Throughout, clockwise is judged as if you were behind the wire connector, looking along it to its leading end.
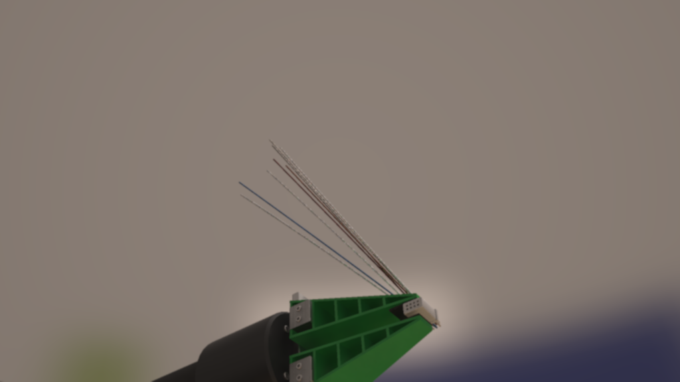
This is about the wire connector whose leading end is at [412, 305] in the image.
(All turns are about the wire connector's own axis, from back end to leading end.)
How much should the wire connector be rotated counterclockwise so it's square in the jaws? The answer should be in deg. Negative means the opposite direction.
0.0

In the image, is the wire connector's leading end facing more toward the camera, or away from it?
toward
